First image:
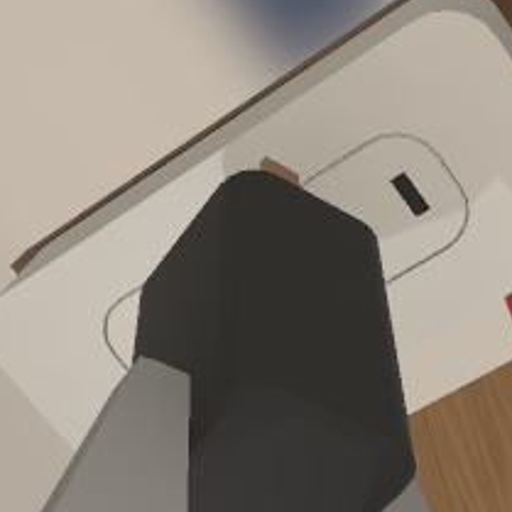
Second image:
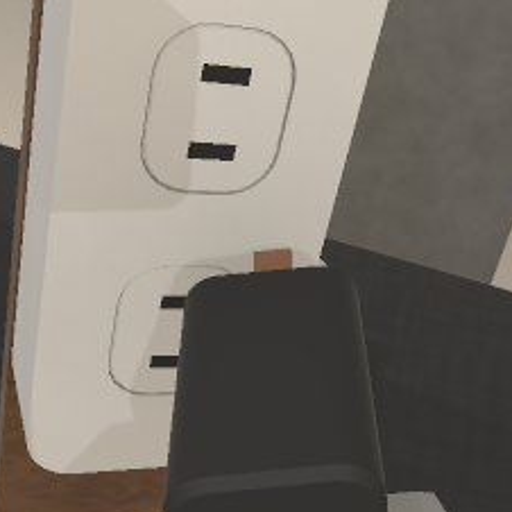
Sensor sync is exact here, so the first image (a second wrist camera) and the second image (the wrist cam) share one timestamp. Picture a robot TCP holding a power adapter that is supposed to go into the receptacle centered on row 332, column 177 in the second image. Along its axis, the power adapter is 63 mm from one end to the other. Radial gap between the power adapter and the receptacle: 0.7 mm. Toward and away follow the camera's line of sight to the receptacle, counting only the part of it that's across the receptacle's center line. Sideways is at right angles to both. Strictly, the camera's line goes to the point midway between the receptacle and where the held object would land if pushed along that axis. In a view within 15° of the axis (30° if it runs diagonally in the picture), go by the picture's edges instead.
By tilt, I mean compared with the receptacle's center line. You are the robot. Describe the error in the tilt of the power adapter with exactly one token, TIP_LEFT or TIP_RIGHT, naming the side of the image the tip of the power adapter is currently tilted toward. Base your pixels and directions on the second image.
TIP_RIGHT
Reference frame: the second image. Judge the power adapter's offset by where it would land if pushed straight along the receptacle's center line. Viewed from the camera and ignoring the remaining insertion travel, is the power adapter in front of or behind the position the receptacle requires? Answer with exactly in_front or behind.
in_front
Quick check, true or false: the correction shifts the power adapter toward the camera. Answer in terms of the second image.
False
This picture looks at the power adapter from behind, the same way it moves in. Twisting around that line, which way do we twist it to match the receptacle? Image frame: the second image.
Clockwise.
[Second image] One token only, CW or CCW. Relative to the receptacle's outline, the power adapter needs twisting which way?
CW
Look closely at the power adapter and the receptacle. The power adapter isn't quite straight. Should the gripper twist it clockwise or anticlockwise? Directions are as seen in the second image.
clockwise
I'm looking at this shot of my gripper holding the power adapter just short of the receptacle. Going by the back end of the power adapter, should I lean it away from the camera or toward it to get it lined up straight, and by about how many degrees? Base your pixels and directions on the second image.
Away from the camera, 8°
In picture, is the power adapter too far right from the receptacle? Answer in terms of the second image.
Yes
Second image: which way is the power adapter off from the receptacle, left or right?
right
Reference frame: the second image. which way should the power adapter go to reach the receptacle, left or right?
left
